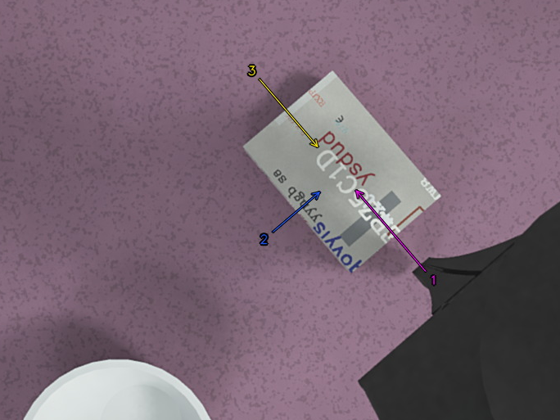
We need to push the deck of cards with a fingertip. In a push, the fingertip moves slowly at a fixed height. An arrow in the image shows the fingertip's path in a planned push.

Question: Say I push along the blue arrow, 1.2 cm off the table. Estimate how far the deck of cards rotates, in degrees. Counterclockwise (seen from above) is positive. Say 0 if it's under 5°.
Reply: 0
